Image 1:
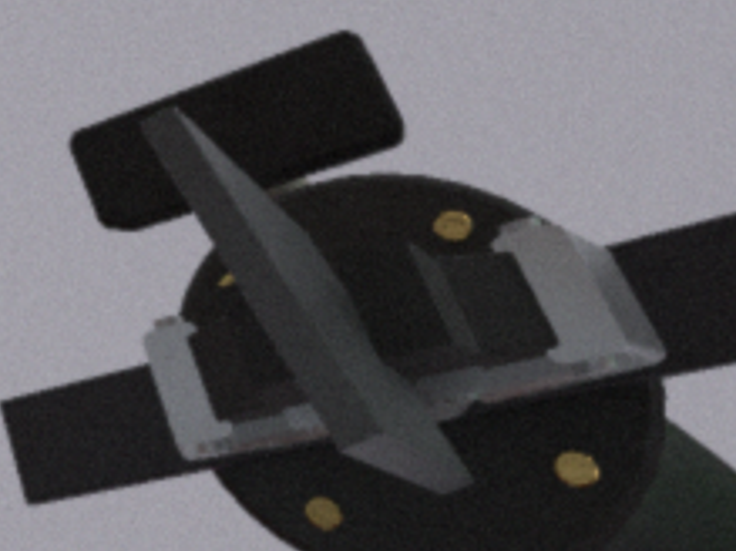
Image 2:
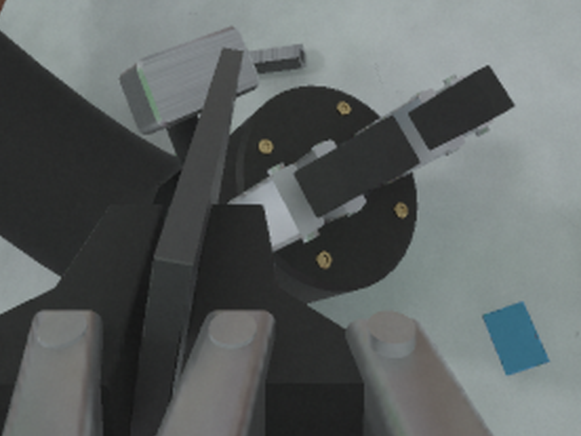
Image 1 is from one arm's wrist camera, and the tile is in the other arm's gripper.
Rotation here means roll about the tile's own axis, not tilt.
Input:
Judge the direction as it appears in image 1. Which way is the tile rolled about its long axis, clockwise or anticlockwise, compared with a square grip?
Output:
Anticlockwise
